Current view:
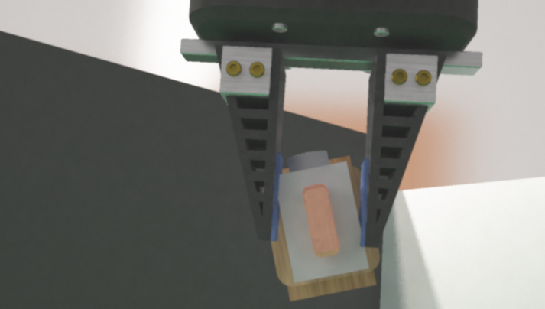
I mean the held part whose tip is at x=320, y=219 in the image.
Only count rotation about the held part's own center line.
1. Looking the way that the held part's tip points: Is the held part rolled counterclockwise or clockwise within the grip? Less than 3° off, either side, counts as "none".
clockwise
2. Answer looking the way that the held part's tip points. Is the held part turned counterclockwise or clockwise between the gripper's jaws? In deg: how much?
15° clockwise
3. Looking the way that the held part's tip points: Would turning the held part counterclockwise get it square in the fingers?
yes
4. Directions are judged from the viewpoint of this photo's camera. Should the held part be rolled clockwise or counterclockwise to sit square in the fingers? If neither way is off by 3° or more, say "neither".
clockwise
